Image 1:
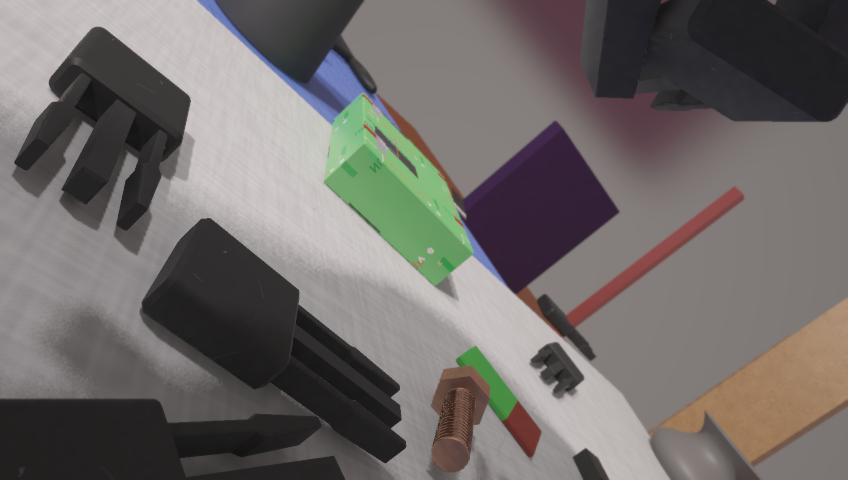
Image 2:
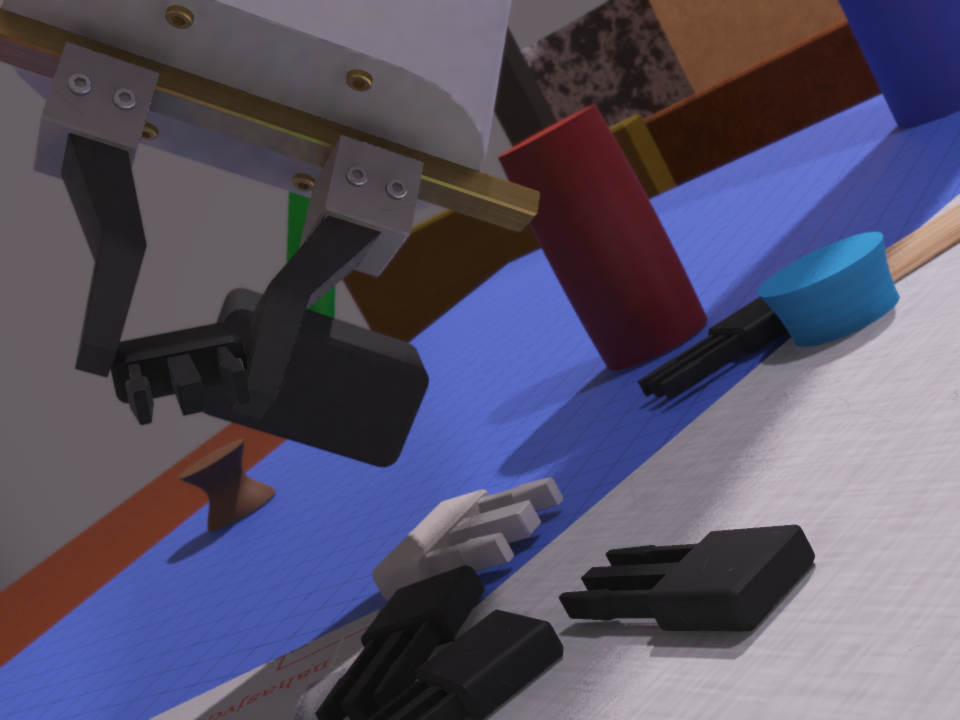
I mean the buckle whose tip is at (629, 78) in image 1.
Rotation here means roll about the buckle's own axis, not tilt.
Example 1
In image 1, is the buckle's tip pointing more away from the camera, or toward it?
away

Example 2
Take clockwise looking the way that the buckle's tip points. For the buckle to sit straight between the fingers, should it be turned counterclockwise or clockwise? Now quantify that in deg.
counterclockwise, 27°

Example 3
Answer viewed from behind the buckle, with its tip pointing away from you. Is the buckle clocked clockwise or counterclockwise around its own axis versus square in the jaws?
clockwise

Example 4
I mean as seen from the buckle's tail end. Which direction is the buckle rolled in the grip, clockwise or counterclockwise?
clockwise
